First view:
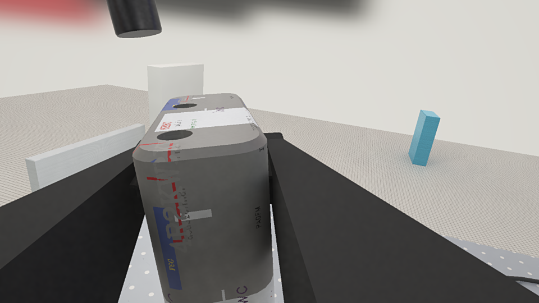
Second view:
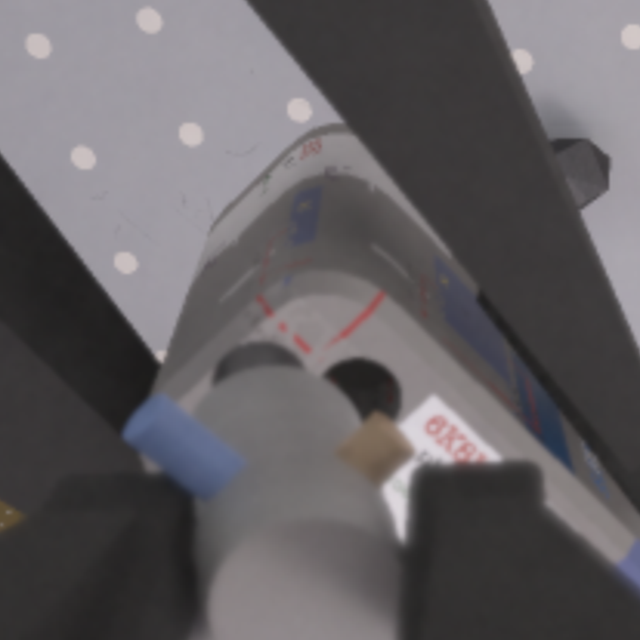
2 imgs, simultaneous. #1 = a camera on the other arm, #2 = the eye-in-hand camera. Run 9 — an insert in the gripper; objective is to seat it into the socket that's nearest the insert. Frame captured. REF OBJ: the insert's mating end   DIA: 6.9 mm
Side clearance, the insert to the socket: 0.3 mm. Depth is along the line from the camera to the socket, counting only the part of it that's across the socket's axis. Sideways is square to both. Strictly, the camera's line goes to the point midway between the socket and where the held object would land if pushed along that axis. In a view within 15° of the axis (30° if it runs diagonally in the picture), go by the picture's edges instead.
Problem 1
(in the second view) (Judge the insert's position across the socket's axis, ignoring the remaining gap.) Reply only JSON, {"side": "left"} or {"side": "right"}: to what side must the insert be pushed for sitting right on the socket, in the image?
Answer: {"side": "right"}
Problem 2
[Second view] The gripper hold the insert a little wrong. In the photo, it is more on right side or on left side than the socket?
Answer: Left side
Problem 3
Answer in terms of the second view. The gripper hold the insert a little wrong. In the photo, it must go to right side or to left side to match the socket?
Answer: Right side
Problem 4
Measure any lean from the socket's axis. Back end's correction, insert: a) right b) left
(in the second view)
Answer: b
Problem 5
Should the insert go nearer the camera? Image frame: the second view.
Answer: No
